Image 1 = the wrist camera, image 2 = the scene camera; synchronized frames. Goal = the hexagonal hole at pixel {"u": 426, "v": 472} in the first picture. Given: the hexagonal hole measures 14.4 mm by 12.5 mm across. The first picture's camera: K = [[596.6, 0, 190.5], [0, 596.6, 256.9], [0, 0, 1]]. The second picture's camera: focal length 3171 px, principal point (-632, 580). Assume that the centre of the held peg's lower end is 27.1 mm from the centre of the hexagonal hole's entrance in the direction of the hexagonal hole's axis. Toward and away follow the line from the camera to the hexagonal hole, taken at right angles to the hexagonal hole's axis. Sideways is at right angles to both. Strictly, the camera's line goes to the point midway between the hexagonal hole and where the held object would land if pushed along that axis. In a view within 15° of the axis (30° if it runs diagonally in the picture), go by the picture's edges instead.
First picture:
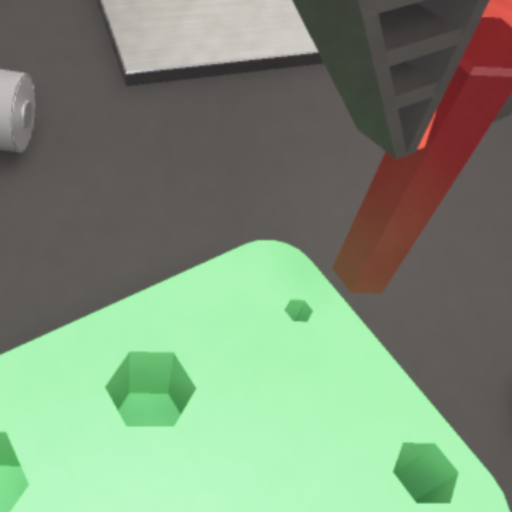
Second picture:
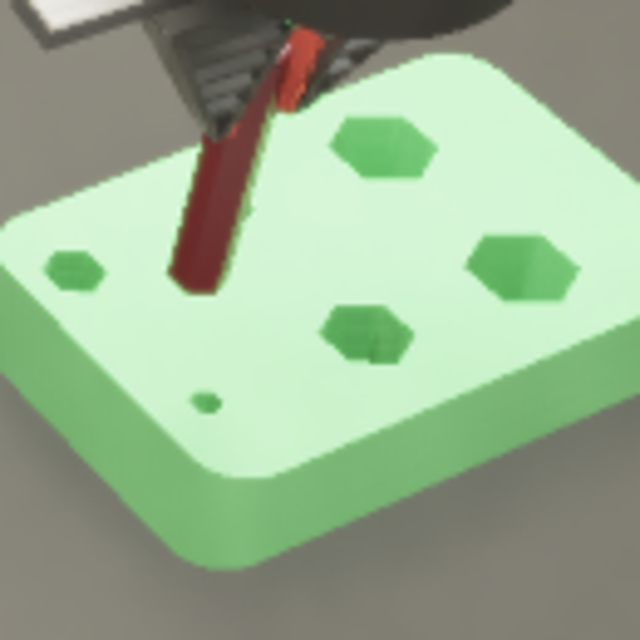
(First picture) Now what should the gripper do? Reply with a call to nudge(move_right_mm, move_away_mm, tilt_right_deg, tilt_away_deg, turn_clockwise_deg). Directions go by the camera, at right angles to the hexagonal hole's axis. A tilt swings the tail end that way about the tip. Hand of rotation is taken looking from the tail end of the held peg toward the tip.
nudge(34.4, -10.4, -1, 5, -3)

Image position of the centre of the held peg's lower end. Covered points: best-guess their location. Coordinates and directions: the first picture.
(361, 271)

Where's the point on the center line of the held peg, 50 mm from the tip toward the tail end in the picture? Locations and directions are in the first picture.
(467, 78)

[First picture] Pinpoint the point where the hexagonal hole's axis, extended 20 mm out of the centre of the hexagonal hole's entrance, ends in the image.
(470, 440)

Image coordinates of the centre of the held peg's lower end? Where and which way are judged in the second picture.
(195, 280)

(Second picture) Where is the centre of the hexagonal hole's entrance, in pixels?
(74, 271)

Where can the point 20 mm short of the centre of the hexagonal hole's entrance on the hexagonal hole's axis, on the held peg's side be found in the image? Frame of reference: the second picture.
(88, 199)

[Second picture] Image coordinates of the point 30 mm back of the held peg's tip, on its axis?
(229, 157)

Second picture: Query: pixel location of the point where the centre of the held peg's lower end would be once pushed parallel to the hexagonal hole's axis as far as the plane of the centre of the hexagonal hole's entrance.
(173, 378)

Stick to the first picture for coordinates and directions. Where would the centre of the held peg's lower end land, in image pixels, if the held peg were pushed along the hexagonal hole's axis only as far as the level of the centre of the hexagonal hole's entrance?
(325, 335)
